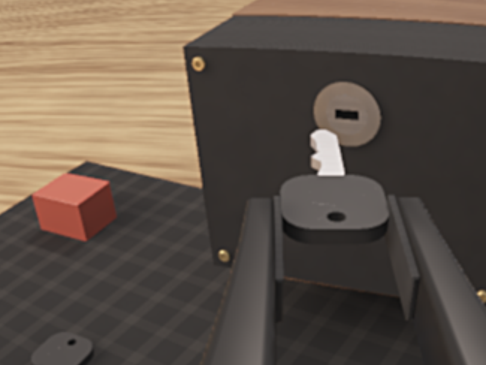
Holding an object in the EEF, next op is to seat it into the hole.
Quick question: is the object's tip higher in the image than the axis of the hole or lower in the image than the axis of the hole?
Higher

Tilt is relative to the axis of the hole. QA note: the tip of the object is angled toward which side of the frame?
Left

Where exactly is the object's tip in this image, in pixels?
(321, 135)

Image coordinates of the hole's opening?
(346, 114)

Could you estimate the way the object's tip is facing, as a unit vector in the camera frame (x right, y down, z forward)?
[0.00, -0.53, 0.85]

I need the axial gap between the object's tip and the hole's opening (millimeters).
27.9

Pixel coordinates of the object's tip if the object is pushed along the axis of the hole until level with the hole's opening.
(350, 97)

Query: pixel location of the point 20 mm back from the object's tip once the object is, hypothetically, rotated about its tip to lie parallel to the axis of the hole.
(294, 169)
